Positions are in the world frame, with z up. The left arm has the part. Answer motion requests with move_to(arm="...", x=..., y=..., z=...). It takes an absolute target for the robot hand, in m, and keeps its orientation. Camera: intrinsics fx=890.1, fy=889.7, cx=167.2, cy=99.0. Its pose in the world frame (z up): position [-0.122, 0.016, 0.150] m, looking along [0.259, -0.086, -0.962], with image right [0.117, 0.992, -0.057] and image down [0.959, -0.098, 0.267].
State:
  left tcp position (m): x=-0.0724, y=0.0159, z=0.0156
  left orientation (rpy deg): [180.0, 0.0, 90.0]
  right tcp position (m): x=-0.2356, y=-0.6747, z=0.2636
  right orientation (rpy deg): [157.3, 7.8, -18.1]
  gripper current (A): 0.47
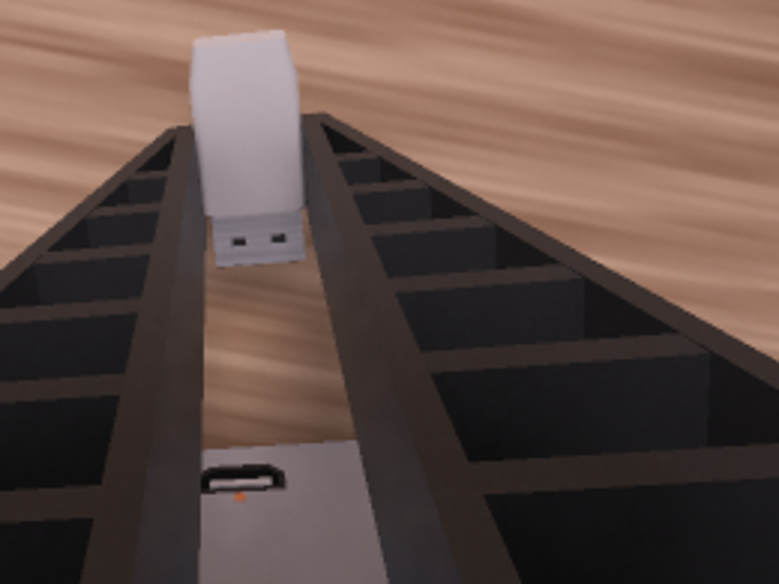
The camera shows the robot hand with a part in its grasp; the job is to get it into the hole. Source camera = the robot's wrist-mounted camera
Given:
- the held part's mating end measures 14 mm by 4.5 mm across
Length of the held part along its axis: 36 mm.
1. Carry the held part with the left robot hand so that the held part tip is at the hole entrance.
move_to(arm="left", x=-0.0256, y=0.0082, z=0.0083)
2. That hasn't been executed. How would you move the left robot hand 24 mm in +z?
move_to(arm="left", x=-0.0724, y=0.0159, z=0.0396)
